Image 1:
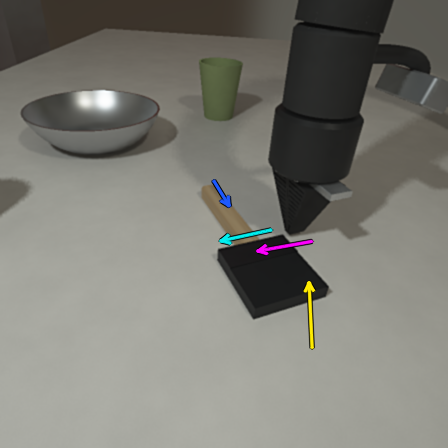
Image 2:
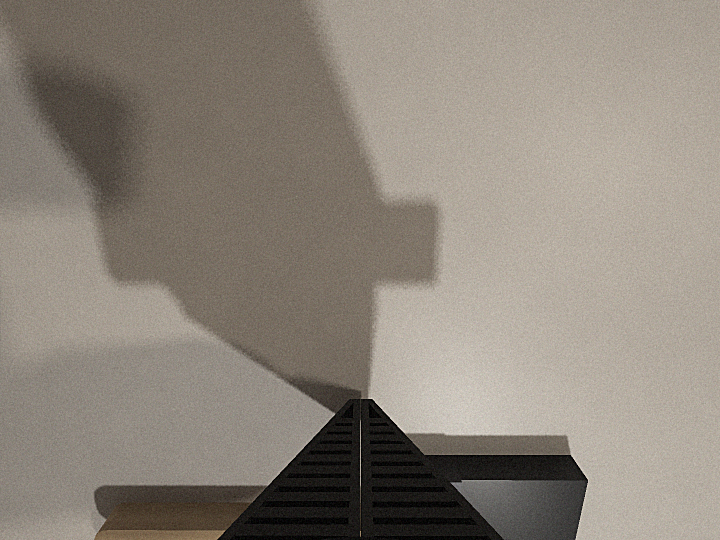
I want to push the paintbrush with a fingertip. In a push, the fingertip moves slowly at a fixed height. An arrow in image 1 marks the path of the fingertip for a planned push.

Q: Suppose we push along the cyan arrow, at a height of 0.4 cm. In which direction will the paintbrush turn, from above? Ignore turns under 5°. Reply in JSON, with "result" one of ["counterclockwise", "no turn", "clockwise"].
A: {"result": "counterclockwise"}
